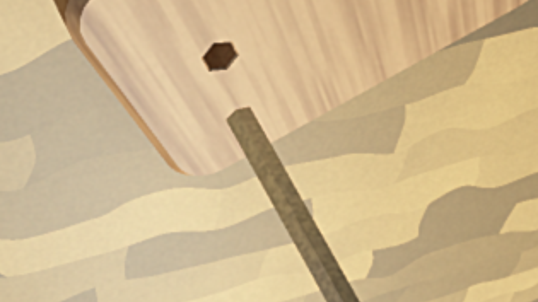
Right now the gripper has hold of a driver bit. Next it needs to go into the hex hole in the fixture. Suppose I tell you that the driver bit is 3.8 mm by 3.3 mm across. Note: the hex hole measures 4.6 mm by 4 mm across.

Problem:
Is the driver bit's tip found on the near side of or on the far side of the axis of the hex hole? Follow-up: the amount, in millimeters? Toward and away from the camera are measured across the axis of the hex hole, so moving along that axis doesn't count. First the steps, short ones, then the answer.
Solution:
Tip at [239, 115], hex hole at [220, 56]
Gap along the axis ≈ 11.5 mm
Pushed straight in, it lands at [202, 48]
Its miss has a component of 15.9 px to the near side
Scale that way ≈ 6.01 px/mm
Offset = 15.9 / 6.01 = 2.6 mm
=> near side, 2.6 mm
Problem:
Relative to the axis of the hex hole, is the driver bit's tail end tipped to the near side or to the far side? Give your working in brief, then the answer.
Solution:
If it were straight, the driver bit would be seen about 51° from end-on
It's seen about 60° from end-on
Its tail end leans 60 - 51 = 9° to the far side, so its tip points to the near side
=> far side
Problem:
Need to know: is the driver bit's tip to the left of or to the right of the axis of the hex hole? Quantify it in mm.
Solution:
left, 1.5 mm
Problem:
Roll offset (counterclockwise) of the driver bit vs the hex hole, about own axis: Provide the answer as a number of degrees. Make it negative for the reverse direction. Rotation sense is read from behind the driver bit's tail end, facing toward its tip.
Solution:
0
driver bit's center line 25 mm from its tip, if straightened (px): [331, 281]
